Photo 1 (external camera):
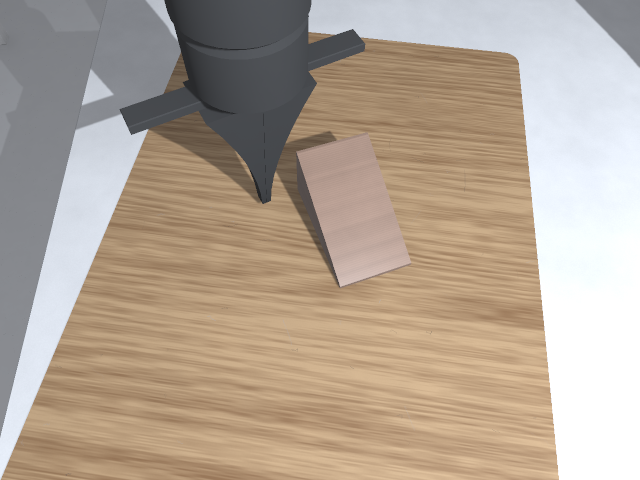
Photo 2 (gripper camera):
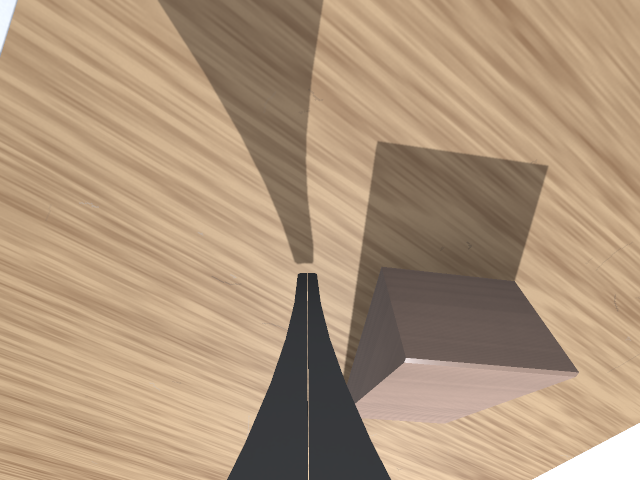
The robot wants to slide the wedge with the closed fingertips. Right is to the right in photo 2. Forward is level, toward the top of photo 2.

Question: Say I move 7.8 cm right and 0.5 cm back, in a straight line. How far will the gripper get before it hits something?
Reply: About 2.1 cm

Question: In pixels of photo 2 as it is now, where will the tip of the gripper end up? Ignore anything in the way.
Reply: [516, 286]
